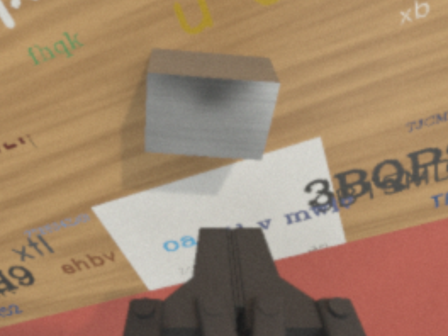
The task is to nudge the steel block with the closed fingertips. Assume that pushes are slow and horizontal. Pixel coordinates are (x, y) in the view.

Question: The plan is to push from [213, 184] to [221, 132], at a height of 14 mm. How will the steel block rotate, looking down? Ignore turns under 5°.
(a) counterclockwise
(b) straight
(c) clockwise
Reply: a

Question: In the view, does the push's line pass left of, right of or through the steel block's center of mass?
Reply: Right of it

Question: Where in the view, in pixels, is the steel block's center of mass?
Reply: [207, 104]

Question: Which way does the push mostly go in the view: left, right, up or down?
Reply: up
